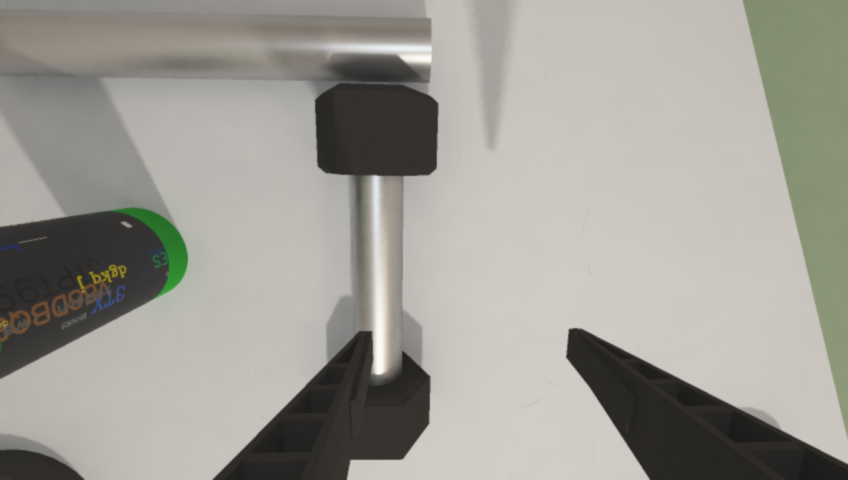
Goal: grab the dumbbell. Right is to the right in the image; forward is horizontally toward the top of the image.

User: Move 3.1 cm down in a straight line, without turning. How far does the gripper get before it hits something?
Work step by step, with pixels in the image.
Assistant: Path of the gripper's tip: (470, 344) to (458, 306)
Height above the table: 8.5 cm to 5.4 cm
Nothing is in the way.
Answer: All the way
